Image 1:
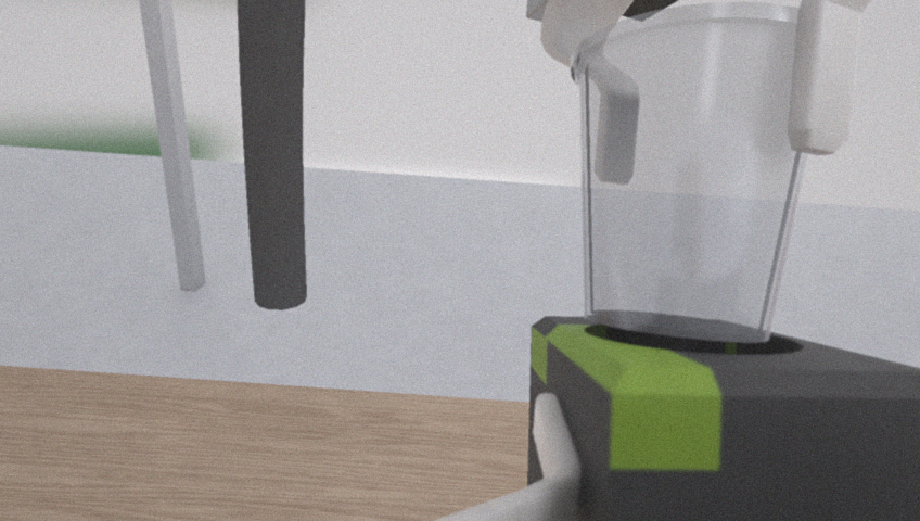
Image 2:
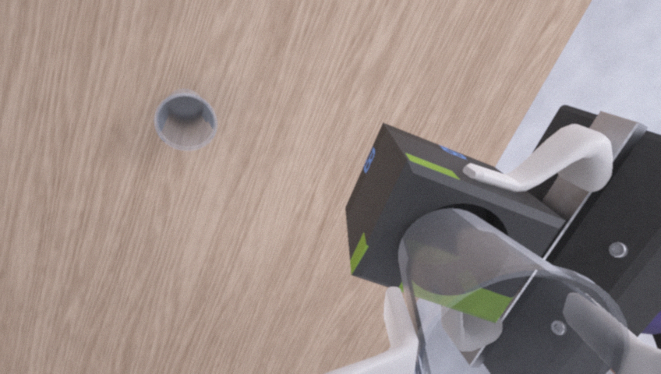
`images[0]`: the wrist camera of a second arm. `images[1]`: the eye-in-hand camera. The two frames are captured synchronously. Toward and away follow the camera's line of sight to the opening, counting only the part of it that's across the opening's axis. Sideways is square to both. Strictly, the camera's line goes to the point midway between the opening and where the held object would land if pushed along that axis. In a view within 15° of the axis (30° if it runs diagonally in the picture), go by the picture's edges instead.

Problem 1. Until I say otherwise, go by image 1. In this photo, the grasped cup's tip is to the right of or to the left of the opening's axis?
Left
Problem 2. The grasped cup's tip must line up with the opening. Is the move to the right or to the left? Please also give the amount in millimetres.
Right, 2.3 mm
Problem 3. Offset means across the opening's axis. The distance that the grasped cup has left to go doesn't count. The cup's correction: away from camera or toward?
Toward the camera.
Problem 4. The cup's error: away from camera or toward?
Away from the camera.
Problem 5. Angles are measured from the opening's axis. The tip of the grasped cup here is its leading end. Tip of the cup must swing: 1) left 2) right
2
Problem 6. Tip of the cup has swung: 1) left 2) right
1
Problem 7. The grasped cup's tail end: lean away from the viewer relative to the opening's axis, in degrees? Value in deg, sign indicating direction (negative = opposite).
1
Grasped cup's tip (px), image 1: (670, 326)
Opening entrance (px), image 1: (685, 335)
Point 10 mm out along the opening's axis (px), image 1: (687, 273)
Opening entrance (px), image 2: (455, 251)
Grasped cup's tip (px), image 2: (445, 252)
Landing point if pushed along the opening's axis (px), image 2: (444, 251)
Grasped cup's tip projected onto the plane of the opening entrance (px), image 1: (670, 332)
